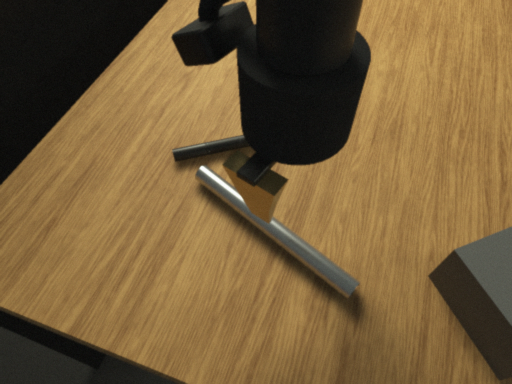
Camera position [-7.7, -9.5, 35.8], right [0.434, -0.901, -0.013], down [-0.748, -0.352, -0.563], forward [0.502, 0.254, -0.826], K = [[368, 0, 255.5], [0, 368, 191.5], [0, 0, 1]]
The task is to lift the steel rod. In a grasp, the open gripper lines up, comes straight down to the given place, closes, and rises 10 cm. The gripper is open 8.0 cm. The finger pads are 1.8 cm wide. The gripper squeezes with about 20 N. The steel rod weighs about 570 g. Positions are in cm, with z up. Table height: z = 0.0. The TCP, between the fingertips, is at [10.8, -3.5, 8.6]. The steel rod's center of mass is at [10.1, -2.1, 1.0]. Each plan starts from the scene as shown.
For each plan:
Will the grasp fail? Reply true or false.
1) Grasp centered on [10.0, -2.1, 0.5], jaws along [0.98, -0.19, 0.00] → false
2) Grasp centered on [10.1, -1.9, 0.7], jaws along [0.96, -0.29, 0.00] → false
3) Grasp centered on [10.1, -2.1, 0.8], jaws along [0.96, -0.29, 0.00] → false
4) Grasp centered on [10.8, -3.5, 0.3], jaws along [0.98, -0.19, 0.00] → false
